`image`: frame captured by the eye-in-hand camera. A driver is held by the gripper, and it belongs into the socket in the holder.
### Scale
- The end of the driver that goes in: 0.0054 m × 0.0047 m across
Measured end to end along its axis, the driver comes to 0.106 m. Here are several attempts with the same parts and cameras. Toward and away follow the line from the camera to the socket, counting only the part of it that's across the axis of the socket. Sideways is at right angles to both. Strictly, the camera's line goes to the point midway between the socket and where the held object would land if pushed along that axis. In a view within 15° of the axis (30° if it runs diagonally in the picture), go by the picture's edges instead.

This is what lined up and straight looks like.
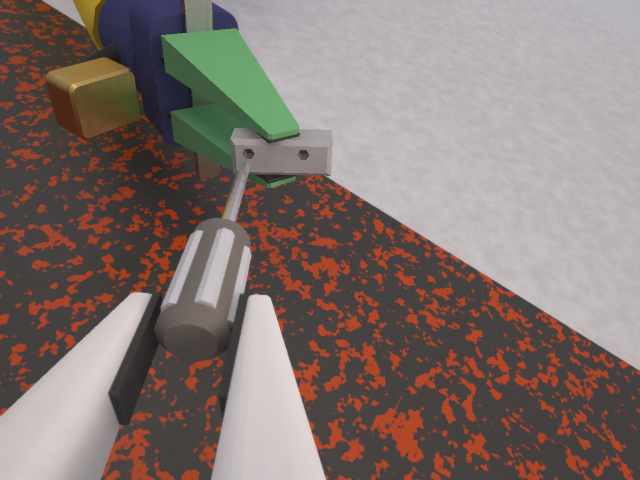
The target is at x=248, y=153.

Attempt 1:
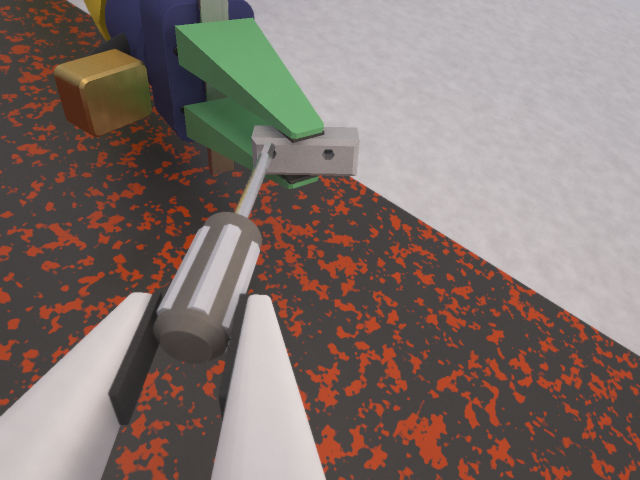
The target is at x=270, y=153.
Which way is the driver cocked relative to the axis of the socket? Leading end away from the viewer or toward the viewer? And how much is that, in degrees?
toward, 6 degrees

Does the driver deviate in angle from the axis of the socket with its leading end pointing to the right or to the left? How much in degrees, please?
right, 6 degrees

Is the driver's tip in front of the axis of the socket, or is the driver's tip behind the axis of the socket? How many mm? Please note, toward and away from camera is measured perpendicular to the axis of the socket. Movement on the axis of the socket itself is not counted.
in front, 5 mm
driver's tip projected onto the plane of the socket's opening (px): x=270, y=143
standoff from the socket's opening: 4 mm

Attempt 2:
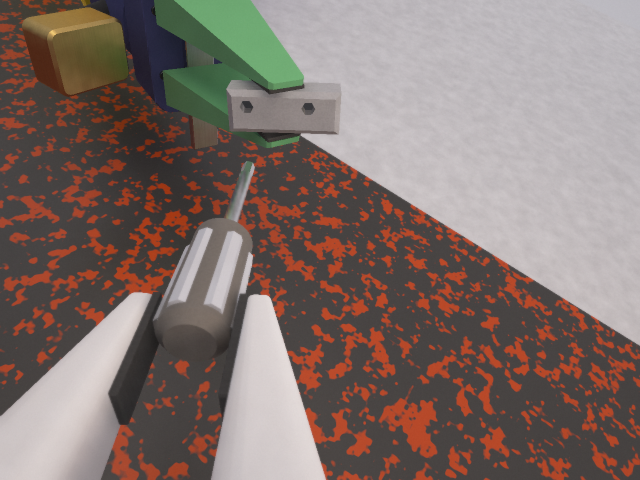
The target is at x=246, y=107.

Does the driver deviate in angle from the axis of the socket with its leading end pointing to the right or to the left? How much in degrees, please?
right, 1 degree

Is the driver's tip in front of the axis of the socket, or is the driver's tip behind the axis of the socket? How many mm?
behind, 25 mm
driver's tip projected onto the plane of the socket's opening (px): x=249, y=164
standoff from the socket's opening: 1 mm
